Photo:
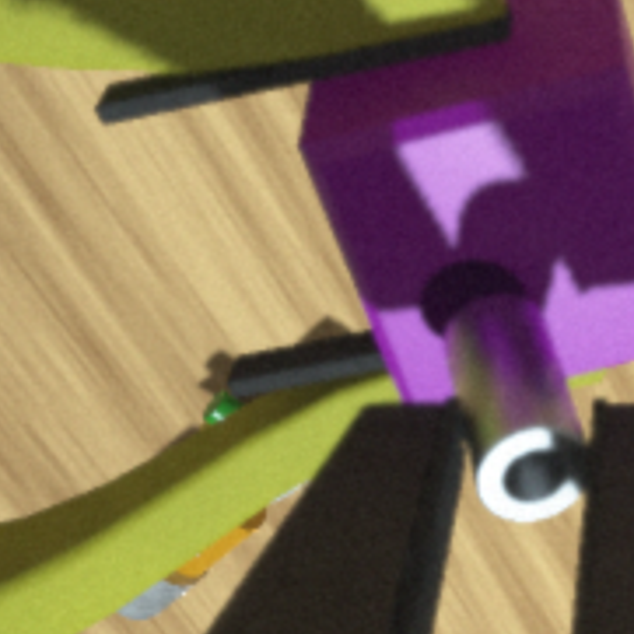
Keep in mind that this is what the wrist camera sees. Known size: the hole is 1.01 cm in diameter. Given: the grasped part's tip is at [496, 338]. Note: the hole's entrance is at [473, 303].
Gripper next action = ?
Swing the grasped part's back end 9° left and 3° farther from the camera, pivoting on its tip. Move the grasped part 2 mm left and 1 mm closer to the camera. Then guide it straight in.
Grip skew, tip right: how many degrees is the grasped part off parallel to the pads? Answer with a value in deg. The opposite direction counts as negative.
-16
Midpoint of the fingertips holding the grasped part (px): [529, 430]
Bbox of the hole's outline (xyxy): [418, 259, 527, 346]
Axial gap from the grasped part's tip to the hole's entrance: 3 mm
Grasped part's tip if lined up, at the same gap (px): [473, 326]
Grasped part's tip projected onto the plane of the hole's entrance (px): [496, 316]
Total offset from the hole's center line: 3 mm
